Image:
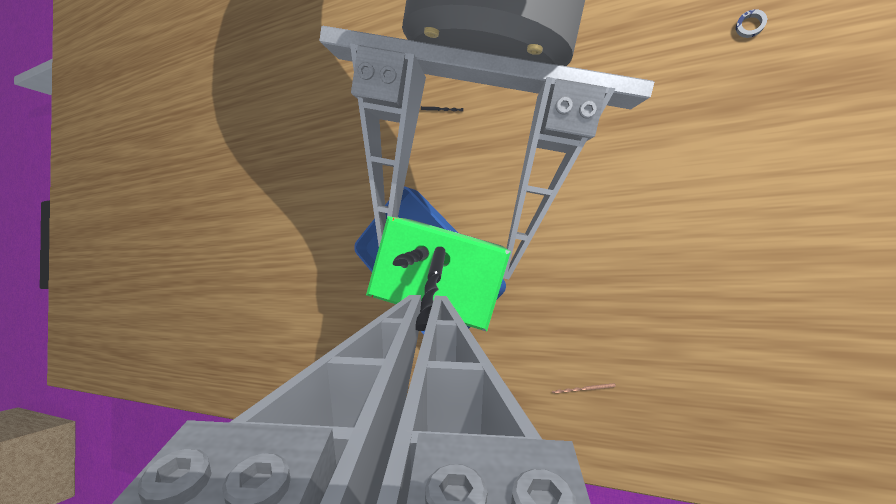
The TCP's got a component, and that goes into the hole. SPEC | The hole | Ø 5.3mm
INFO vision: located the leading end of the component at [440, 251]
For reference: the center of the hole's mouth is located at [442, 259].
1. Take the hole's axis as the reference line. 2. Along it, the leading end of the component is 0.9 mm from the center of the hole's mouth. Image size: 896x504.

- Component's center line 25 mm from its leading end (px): [433, 280]
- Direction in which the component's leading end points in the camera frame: [0.06, -0.34, 0.94]
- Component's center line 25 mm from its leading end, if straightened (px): [431, 256]
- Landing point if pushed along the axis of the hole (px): [440, 251]

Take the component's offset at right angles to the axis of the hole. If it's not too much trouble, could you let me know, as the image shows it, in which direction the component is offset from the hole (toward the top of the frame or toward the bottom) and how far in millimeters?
Toward the top of the frame, 3.0 mm

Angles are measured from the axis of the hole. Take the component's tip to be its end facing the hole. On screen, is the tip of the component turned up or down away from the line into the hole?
up

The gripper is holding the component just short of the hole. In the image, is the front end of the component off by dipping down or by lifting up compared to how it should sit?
up

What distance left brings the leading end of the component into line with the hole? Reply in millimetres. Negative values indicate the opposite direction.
-0.8
